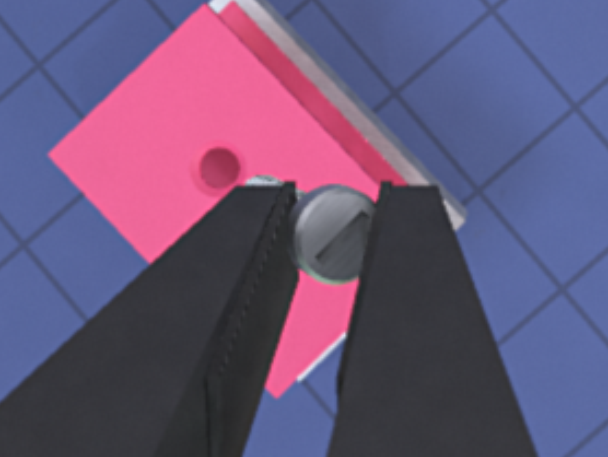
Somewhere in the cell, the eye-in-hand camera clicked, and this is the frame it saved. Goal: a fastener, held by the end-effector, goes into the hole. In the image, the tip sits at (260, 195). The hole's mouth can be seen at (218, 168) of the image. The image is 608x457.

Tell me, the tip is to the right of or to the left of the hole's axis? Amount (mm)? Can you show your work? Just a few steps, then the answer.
Tip at (260, 195), hole at (218, 168)
Gap along the axis ≈ 31.4 mm
Pushed straight in, it lands at (306, 156)
Its miss has a component of 88.8 px right
Scale that way ≈ 7.22 px/mm
Offset = 88.8 / 7.22 = 12.3 mm
Answer: Right, 12.3 mm
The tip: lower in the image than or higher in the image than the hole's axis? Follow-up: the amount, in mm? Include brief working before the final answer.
Tip at (260, 195), hole at (218, 168)
Gap along the axis ≈ 31.4 mm
Pushed straight in, it lands at (306, 156)
Its miss has a component of 12.9 px toward the top of the picture
Scale that way ≈ 7.29 px/mm
Offset = 12.9 / 7.29 = 1.8 mm
Answer: Higher, 1.8 mm
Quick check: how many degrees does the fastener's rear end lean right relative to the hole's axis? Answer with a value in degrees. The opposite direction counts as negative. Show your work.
Tip at (260, 195)
20 mm back along its center line: (318, 224)
If it were straight, that would be at (220, 228)
The difference has a component of 93.1 px right
At about 9.79 px/mm, that's 93.1 / 9.79 = 9.5 mm
Its rear end leans asin(9.5 / 20) = 28° that way, so its tip points left
Answer: 28
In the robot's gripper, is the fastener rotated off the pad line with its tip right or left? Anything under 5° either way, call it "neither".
Left
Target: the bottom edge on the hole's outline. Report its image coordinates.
(217, 190)
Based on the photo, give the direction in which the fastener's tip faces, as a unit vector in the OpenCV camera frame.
[-0.45, 0.03, 0.89]
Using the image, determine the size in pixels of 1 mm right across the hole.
7.2
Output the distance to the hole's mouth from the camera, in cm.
19.9 cm
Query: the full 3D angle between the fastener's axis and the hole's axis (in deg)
28°
